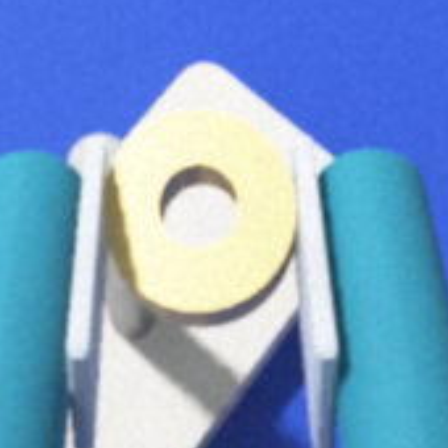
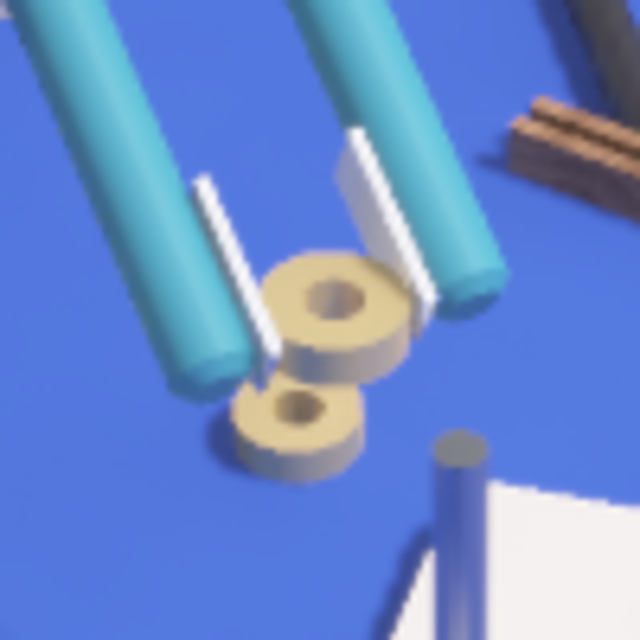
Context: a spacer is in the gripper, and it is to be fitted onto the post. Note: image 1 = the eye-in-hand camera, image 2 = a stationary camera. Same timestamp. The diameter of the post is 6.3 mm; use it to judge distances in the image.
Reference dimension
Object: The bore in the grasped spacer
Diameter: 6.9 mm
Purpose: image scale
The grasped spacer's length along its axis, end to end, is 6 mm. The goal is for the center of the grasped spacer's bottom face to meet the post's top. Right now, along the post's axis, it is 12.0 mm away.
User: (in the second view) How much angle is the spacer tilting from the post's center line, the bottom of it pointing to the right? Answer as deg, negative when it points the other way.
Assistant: -2

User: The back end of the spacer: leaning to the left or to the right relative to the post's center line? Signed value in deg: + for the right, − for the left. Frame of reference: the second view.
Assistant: 2

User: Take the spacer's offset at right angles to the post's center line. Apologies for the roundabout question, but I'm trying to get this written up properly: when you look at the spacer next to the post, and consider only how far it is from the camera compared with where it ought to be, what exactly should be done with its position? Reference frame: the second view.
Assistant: Move it closer to the camera

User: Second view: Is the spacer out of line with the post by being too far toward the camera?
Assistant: No

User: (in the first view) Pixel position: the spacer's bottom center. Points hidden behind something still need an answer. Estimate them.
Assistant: (202, 225)

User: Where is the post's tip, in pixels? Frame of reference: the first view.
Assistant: (98, 165)

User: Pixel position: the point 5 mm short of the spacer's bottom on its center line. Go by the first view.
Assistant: (198, 207)

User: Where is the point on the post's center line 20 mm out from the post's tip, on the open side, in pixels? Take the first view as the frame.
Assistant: (80, 86)

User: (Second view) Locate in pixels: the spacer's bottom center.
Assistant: (332, 340)

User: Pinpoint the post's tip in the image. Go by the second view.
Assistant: (459, 449)

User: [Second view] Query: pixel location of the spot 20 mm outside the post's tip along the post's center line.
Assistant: (458, 307)

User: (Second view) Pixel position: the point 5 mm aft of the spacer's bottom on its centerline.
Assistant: (333, 304)

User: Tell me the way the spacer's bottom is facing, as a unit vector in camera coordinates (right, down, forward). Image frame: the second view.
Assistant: [0.02, 0.76, 0.65]

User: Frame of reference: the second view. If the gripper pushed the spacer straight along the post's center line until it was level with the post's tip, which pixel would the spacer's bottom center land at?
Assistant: (335, 424)

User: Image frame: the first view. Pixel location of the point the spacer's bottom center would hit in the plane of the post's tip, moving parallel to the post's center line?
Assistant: (204, 265)

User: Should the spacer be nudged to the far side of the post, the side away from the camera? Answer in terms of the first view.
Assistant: Yes

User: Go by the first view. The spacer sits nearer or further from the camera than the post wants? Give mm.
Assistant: Nearer, 11.0 mm.
